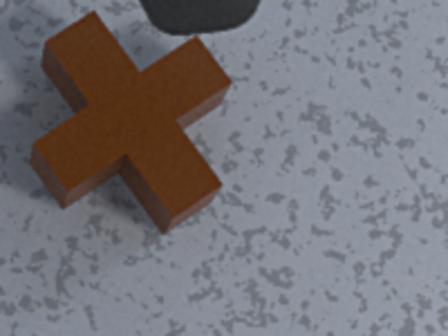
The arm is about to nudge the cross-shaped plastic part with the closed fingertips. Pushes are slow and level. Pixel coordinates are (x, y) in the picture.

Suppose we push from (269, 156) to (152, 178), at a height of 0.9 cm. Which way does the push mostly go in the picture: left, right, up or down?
left

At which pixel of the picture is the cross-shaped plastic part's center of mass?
(128, 123)

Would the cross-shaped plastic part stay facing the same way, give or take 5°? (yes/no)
no
